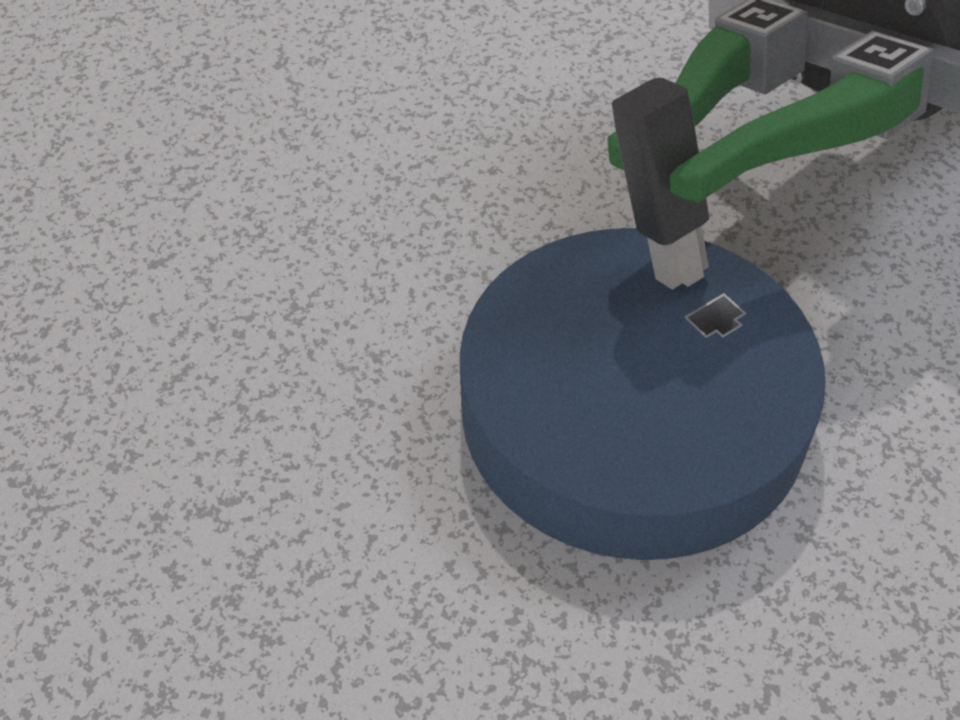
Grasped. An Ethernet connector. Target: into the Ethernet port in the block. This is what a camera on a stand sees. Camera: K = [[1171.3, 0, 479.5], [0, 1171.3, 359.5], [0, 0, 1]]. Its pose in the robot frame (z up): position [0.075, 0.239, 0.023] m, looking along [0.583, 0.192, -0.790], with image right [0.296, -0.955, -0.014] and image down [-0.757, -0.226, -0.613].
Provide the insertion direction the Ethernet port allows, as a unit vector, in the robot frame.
[0.00, 0.00, -1.00]

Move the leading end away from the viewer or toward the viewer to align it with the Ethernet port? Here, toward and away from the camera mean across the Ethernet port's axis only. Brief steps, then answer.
Leading end at [682, 273], Ethernet port at [715, 315]
Gap along the axis ≈ 1.6 mm
Pushed straight in, it lands at [681, 277]
Its miss has a component of 30.7 px away from the viewer
Scale that way ≈ 3.01 px/mm
Offset = 30.7 / 3.01 = 10.2 mm
Final answer: toward

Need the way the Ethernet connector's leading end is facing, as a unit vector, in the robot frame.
[-0.12, -0.29, -0.95]

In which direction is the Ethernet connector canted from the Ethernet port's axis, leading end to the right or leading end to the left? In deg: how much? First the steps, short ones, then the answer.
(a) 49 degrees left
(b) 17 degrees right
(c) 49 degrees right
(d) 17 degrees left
Leading end at [682, 273]
50 mm back along its center line: [649, 97]
If it were straight, that would be at [710, 118]
The difference has a component of 65.4 px to the left
At about 4.57 px/mm, that's 65.4 / 4.57 = 14.3 mm
Its rear end leans asin(14.3 / 50) = 17° that way, so its leading end points to the right
Final answer: b

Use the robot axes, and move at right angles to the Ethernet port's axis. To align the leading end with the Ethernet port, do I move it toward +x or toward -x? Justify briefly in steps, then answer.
Move to the right ≈ 9.9 mm, along [0.04, -1.00, 0.00]
Move away from the viewer ≈ -10.2 mm, along [1.00, 0.04, 0.00]
x: 9.9 × 0.04 + -10.2 × 1.0 = -9.8 mm
Final answer: -x

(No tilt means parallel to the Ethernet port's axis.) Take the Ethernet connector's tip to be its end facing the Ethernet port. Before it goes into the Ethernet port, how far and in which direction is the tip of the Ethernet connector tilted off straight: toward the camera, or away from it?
8° toward the camera
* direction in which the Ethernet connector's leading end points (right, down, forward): [0.25, 0.74, 0.62]
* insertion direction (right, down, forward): [0.01, 0.61, 0.79]
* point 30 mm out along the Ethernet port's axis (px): [734, 229]
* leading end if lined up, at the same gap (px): [716, 311]
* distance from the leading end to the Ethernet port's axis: 14.2 mm
